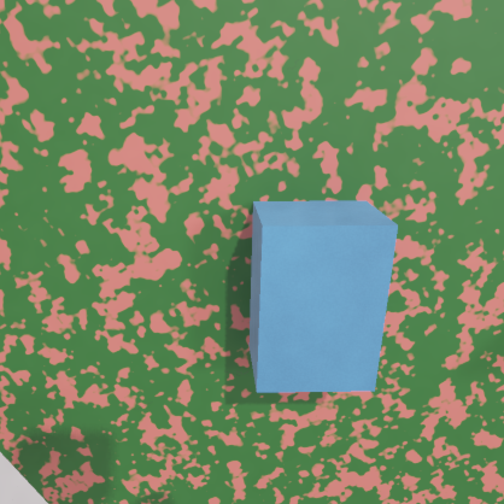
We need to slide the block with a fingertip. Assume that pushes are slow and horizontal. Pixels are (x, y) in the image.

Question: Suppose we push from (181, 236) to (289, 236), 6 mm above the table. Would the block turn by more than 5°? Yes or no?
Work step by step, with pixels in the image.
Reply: In the image, it goes mostly right.
The center of mass is at (312, 294). Projected to the push's height, it's at (306, 282).
The push's line passes above the center of mass.
Pushing right, above the center of mass, turns it clockwise.
Answer: Yes
